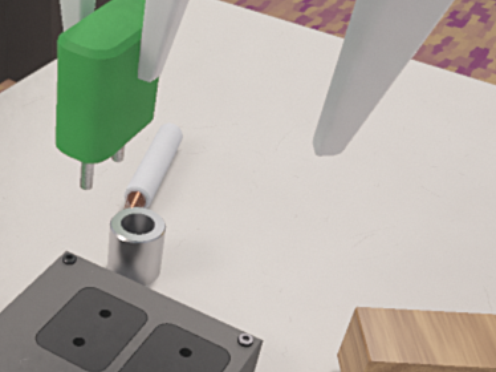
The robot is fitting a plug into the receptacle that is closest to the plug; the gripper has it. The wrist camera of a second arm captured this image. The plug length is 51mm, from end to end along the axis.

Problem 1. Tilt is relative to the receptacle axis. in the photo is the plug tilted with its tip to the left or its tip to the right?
left
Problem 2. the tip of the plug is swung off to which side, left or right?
left
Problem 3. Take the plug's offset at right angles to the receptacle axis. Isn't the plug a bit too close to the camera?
Yes
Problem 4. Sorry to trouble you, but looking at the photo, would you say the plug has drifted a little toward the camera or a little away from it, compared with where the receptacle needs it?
toward
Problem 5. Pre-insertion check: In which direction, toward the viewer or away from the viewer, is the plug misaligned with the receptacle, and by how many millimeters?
Toward the viewer, 1.3 mm
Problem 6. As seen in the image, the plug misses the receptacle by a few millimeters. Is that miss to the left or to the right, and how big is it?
To the right, 0.9 mm
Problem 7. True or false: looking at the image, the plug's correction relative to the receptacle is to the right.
False
